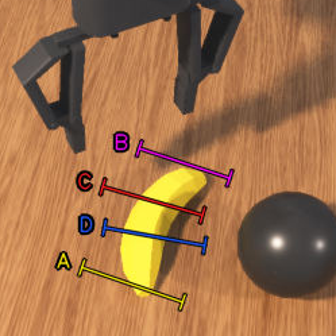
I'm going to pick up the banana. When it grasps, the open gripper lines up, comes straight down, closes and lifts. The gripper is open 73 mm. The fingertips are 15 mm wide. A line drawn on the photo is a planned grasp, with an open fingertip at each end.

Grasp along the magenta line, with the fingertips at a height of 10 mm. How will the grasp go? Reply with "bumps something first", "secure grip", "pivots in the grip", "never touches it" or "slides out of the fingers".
slides out of the fingers
